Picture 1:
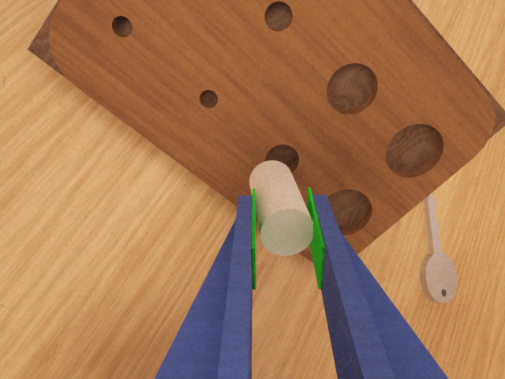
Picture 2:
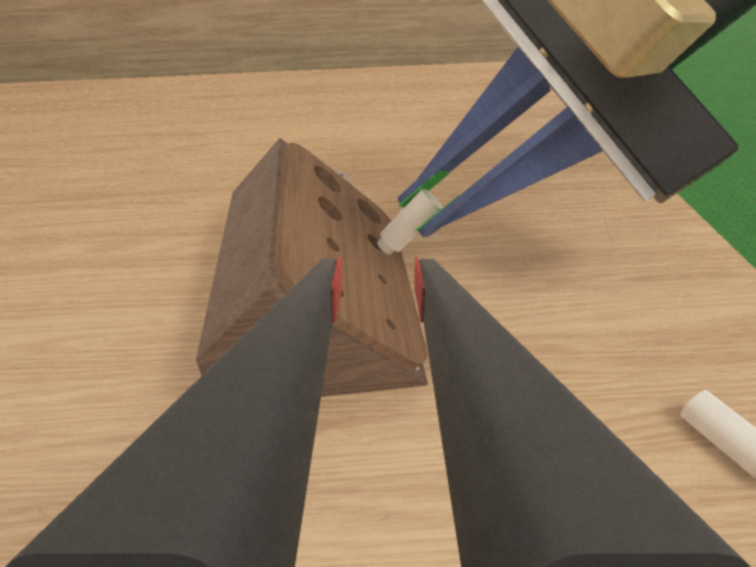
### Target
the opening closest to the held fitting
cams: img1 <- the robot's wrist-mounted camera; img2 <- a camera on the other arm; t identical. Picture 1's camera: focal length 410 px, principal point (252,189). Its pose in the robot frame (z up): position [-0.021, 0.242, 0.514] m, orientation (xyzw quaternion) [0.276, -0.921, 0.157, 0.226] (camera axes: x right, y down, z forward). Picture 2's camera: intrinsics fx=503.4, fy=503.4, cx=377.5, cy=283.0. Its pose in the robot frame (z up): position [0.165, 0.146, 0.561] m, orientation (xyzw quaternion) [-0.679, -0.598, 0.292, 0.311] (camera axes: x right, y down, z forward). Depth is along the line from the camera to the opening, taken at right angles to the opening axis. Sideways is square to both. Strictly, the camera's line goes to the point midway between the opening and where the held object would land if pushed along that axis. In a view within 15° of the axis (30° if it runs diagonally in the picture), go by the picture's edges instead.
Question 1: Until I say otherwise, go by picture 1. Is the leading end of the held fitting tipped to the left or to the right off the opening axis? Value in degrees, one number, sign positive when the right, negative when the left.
-3.4
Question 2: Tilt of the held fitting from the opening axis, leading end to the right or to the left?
Left
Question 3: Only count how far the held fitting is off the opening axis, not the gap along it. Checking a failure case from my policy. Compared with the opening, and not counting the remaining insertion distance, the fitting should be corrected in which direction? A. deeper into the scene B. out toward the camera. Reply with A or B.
B
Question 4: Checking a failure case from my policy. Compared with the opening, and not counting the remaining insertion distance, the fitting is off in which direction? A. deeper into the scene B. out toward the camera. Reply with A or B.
A
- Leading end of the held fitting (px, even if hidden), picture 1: (268,174)
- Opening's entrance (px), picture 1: (282,160)
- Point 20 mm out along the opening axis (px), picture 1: (288,185)
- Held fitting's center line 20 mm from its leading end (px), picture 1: (277,199)
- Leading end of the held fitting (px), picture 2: (384,248)
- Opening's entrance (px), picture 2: (375,242)
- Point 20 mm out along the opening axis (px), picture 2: (399,219)
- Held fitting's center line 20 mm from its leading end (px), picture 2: (407,224)
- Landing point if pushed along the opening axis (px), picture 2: (383,248)
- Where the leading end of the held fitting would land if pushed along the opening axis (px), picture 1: (268,173)
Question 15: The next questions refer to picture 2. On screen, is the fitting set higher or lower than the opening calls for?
lower
